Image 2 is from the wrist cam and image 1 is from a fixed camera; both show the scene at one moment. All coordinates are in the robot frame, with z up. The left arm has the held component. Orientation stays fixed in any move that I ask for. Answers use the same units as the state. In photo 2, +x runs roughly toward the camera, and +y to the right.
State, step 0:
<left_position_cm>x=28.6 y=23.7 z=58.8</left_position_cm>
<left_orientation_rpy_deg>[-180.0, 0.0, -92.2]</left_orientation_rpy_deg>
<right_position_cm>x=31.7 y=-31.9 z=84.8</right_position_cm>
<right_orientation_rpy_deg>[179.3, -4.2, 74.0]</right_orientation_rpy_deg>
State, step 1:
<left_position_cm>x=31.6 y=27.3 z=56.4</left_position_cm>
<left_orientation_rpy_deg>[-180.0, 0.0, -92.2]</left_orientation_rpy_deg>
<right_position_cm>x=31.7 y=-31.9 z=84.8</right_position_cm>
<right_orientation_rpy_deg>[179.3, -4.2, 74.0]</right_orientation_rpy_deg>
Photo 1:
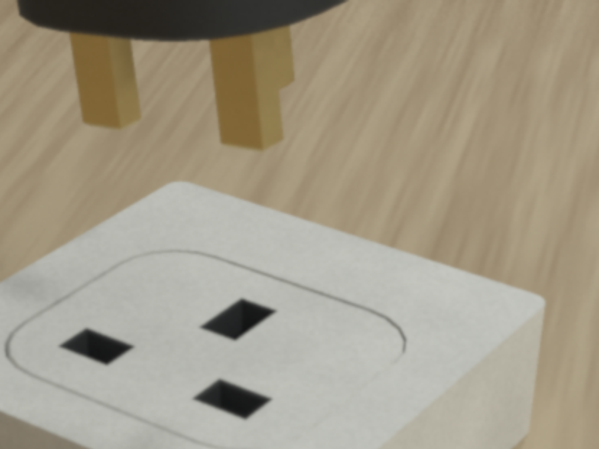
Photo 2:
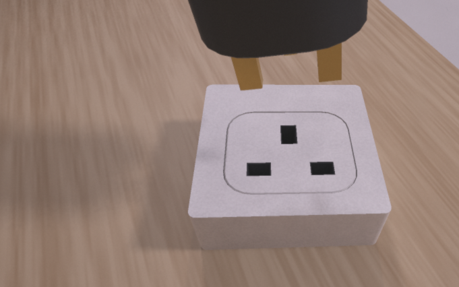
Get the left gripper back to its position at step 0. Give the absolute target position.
x=28.6 y=23.7 z=58.8
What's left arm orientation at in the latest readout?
[-180.0, 0.0, -92.2]
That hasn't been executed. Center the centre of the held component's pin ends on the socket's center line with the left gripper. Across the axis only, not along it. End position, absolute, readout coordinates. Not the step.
x=32.1 y=27.3 z=56.4
